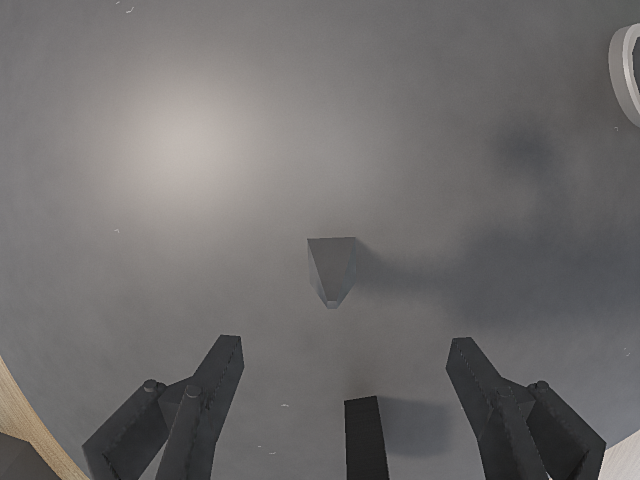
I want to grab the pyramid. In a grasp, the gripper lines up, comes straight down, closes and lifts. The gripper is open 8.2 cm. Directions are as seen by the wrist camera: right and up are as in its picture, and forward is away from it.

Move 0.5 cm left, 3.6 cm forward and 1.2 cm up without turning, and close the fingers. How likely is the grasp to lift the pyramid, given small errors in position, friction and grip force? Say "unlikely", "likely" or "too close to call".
too close to call
